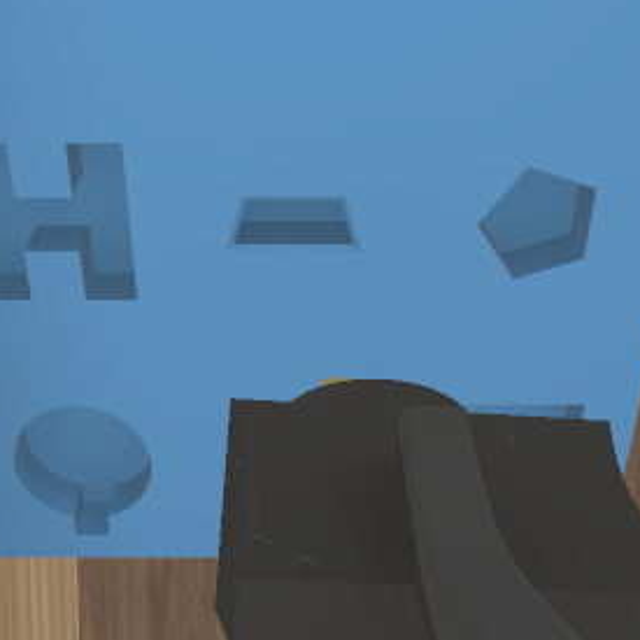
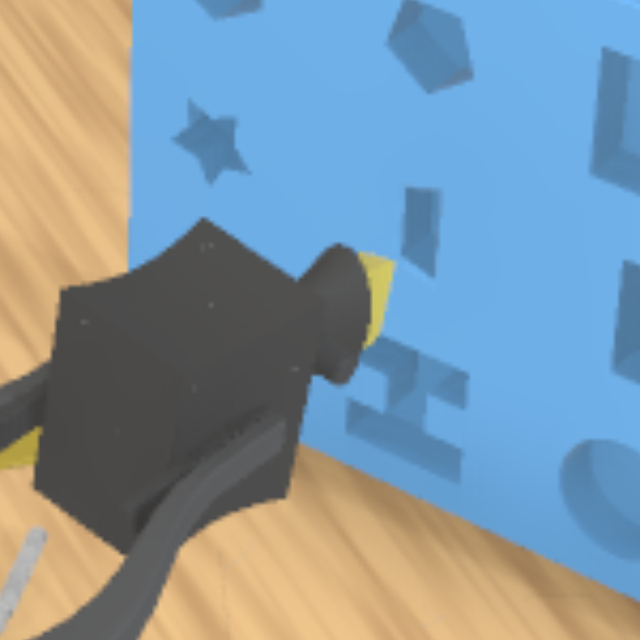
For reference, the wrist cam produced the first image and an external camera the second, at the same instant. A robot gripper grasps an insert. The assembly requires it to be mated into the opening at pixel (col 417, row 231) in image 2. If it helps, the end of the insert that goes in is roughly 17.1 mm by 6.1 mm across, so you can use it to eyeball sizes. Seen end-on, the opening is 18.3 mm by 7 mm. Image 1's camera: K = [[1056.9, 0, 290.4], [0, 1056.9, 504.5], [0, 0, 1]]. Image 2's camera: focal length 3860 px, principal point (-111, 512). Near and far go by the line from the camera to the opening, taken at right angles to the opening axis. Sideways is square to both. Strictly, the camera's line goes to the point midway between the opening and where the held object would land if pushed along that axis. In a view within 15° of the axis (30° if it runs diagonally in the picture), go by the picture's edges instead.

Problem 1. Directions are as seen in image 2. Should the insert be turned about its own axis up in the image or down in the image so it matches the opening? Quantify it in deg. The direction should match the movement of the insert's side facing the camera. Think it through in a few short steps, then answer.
Across its leading end, its midline runs from (365, 281) to (388, 296)
Matched to the opening, that would run from (365, 282) to (388, 294)
So it's rolled about 6° down in the image
=> up, 6°

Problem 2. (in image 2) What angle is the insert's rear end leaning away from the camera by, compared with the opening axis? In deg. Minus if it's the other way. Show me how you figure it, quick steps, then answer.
If it were straight, the insert would be seen about 47° from end-on
It's seen about 48° from end-on
Its rear end leans 48 - 47 = 1° farther from the camera, so its leading end points closer to the camera
=> 1

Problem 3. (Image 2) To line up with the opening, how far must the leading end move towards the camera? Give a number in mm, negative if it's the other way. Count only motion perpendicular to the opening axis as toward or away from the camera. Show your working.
Image 2: leading end at (376, 288), opening at (417, 231)
Image 1: leading end at (366, 396), opening at (293, 224)
Let g be the gap along the axis, d the offset away from image 2's camera, and s the offset downward in image 2
s ≈ 3.4 mm
In image 2 it looks 10.9 mm out along the axis: 0.72 g + 0.7 d = 10.9
In image 1 it looks 22.6 mm out along the axis: 0.39 g - 0.57 d + 0.72 s = 22.6
Solving: g = 29.7 mm, d = -15.0 mm
=> -15.0

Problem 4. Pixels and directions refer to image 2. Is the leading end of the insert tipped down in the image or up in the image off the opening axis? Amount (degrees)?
down, 8°

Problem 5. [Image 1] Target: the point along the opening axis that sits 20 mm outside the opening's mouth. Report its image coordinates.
(294, 284)

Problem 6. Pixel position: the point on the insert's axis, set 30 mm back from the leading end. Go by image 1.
(402, 512)

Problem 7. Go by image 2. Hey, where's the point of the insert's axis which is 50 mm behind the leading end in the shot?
(164, 402)

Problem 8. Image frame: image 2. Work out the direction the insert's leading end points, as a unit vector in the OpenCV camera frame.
[0.73, -0.39, 0.56]

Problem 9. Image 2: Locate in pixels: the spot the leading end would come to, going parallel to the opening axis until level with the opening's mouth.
(479, 208)

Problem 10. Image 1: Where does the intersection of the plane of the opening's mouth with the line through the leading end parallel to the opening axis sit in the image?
(355, 296)

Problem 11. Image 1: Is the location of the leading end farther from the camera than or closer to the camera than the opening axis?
farther

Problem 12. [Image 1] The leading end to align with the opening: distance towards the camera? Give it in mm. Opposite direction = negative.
12.6
